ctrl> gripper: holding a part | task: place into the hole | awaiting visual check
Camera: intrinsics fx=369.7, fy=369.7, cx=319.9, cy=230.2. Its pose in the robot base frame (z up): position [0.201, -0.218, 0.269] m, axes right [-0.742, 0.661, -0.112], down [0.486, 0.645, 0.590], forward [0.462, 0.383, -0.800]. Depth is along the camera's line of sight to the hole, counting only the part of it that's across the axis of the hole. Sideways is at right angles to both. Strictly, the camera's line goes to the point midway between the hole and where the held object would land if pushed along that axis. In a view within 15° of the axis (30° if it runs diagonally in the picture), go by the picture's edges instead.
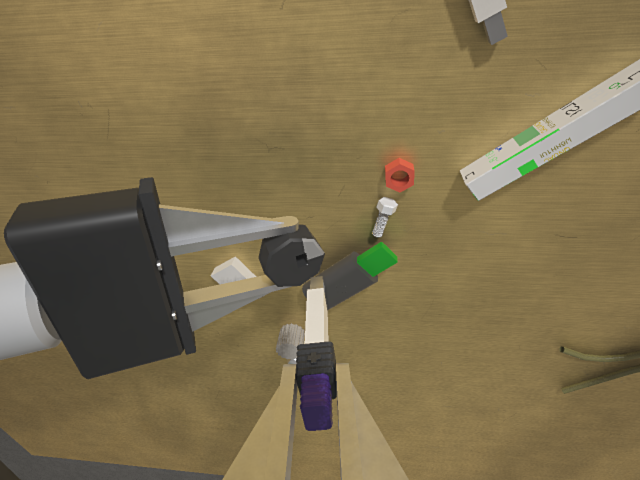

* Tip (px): x=317, y=283
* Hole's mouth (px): x=302, y=260
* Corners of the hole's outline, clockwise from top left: x=295, y=256, x=306, y=252, x=308, y=264, x=297, y=268
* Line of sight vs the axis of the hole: 42°
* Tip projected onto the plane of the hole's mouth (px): x=302, y=254
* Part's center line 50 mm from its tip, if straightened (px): x=362, y=365
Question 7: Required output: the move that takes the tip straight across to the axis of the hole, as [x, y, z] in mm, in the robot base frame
[2.9, 3.0, 0.2]
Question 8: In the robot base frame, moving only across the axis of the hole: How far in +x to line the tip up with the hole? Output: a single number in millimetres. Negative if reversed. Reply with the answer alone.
2.9
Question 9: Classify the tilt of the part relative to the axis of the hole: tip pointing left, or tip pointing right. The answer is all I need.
Right
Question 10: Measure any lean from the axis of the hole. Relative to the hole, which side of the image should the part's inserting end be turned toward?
Left
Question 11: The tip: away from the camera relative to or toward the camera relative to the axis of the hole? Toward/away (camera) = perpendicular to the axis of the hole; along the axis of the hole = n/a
Toward
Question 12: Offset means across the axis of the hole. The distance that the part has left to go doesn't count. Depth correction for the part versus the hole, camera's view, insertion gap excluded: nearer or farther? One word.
farther
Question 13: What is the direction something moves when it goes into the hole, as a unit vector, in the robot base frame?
[0.36, -0.28, -0.89]
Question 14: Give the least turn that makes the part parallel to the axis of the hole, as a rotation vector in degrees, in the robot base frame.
[-18, -11, -4]
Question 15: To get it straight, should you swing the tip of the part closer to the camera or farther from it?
closer
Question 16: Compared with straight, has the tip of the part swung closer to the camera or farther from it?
farther
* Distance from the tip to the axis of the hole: 4.2 mm
